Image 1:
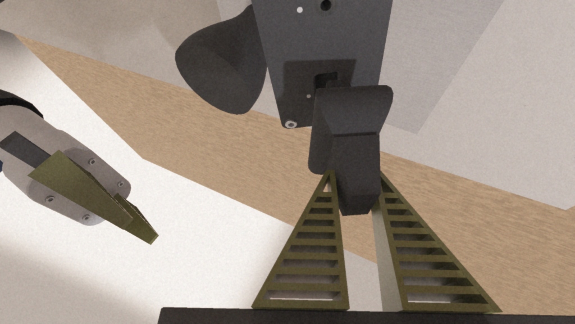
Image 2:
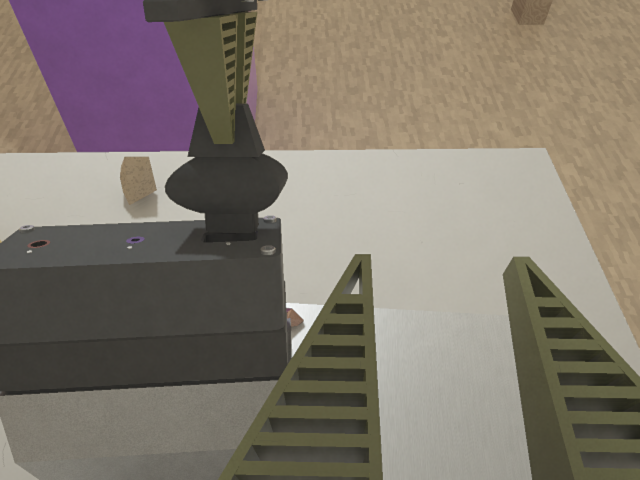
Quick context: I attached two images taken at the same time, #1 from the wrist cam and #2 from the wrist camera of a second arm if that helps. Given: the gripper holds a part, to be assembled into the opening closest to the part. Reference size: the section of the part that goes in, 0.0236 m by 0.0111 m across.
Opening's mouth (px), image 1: (328, 93)
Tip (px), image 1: (334, 97)
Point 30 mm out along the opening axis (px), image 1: (335, 142)
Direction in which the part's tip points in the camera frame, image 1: [-0.08, -0.84, 0.53]
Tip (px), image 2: (232, 229)
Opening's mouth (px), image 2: (230, 236)
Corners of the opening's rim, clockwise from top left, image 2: (205, 232), (256, 230), (255, 239), (202, 241)
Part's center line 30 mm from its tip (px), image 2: (228, 166)
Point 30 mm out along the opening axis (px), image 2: (224, 173)
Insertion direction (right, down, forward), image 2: [0.02, 0.92, 0.38]
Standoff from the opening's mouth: 2.2 mm
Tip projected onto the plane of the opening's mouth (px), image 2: (233, 233)
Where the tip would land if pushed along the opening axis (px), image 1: (334, 94)
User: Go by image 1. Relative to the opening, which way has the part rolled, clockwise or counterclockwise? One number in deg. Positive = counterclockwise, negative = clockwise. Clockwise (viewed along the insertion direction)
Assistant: -7.9
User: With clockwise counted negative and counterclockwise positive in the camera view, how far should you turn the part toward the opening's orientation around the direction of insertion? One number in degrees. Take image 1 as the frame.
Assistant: +7.9°
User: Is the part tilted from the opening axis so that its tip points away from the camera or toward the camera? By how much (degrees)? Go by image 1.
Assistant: Toward, 0.8°
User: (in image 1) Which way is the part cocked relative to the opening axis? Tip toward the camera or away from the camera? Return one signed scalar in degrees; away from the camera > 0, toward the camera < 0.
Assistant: -0.8
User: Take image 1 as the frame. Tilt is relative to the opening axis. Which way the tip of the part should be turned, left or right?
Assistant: It should be turned to the right.
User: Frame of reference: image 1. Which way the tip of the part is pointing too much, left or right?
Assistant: It points too much to the left.
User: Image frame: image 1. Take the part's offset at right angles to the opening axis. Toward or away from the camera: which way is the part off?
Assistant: Away from the camera
